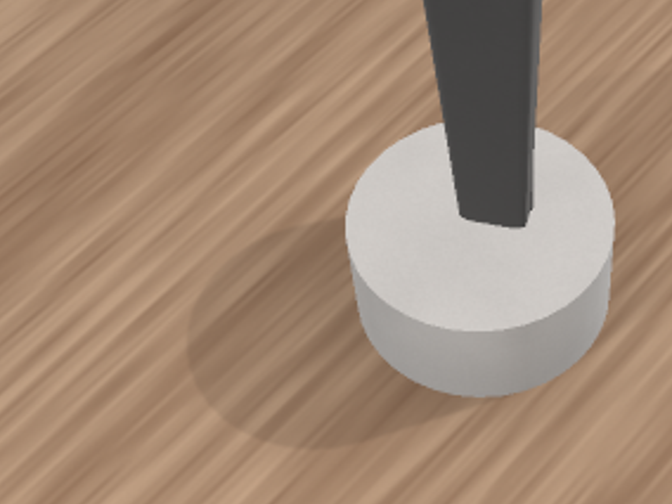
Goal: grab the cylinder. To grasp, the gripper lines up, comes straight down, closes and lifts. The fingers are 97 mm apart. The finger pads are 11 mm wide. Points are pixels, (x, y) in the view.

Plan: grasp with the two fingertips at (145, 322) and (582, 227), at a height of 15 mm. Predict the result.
A finger hits the cylinder on the way in.
